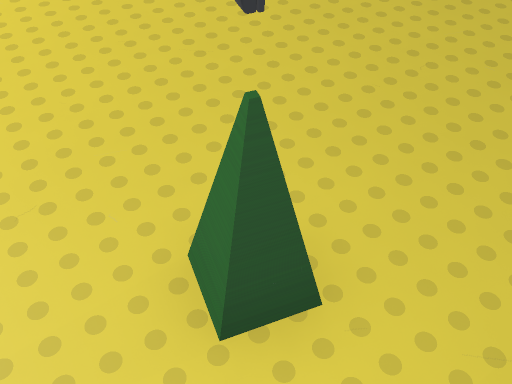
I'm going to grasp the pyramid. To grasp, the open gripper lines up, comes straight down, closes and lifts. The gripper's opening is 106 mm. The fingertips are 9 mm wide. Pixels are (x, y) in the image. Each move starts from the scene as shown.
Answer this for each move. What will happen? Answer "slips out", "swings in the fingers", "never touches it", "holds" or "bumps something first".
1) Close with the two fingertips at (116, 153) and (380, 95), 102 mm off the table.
holds
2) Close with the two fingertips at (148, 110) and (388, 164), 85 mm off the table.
slips out
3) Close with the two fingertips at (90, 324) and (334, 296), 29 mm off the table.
never touches it
